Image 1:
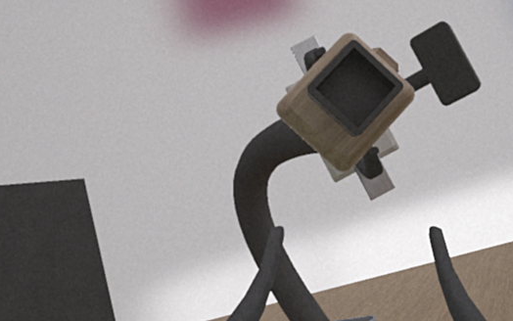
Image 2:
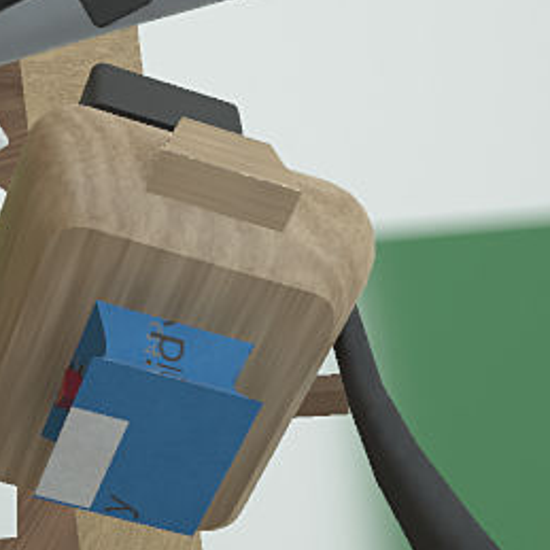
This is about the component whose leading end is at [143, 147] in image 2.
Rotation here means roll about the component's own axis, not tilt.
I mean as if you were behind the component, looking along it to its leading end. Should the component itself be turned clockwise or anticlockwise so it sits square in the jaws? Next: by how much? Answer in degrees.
anticlockwise, 19 degrees

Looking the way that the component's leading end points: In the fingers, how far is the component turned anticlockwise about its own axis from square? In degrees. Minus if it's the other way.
-19
